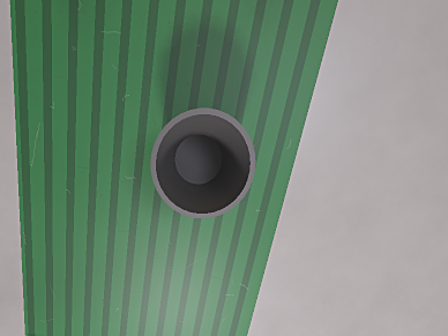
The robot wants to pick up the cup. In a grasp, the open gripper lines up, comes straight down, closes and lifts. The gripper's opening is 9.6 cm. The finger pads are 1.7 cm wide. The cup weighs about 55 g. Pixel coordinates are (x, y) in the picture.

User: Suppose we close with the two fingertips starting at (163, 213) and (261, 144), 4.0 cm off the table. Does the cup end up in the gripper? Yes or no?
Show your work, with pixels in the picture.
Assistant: Way in: clear.
The fingers overlap it by 4.5 cm from their tips.
Width at the pads: 6.8 cm
Once gripped, the pads press on it about 20° from head-on.
Weight: about 55 g
Center of mass: (200, 162), 1.7 cm horizontally from the middle of where it's gripped
The pads can hold that.
Answer: Yes
